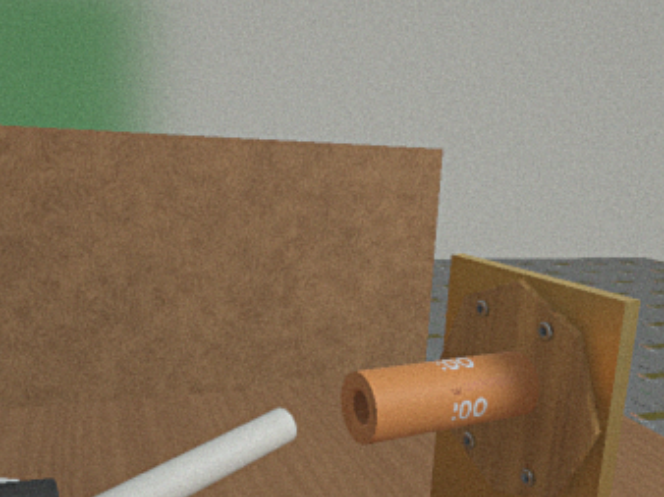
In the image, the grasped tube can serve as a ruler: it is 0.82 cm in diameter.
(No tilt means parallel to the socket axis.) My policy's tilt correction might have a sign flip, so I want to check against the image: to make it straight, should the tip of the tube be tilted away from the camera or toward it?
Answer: The tip should be tilted toward the camera.
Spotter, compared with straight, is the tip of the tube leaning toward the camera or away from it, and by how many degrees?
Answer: Away from the camera, 15°
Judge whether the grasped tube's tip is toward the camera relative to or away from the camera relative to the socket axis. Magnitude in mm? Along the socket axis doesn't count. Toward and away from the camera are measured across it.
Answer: Away, 0.8 mm
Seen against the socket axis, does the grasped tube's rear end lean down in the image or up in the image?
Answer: Down
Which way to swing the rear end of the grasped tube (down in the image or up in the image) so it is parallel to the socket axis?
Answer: Up
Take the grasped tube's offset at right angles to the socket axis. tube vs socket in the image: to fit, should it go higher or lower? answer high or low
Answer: high
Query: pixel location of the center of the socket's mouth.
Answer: (358, 407)
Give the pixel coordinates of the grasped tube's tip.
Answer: (284, 424)
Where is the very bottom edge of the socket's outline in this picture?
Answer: (361, 425)
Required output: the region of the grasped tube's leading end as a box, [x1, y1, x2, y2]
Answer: [272, 407, 296, 441]
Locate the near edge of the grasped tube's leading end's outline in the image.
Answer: (294, 421)
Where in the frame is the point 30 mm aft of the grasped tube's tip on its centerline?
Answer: (174, 480)
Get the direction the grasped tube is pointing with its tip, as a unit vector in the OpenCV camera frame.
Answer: [0.67, -0.25, 0.70]
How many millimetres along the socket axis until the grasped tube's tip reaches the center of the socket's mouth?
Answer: 19.5 mm
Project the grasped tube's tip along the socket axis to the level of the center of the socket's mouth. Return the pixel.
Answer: (357, 412)
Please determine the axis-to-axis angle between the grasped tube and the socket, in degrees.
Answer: 21°
